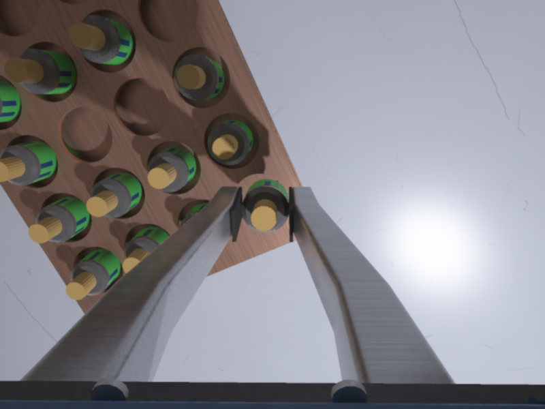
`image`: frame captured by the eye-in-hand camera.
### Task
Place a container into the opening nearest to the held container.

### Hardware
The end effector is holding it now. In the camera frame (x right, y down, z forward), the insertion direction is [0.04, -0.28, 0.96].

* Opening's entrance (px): (260, 200)
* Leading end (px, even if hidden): (267, 199)
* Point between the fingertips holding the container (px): (265, 200)
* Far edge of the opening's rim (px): (253, 224)
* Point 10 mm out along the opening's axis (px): (258, 205)
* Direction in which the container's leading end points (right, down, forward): [0.01, -0.23, 0.97]
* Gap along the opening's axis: 21.6 mm
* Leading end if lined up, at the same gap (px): (256, 212)
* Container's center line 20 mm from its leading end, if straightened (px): (264, 211)
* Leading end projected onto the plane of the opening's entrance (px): (270, 188)
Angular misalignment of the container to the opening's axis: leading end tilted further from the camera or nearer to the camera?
Further
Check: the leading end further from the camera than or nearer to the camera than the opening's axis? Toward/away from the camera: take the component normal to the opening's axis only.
Nearer
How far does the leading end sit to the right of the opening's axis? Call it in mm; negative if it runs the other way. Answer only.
3.4
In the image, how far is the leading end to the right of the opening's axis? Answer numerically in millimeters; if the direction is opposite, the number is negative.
3.4
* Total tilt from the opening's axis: 3°
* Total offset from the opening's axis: 8.5 mm
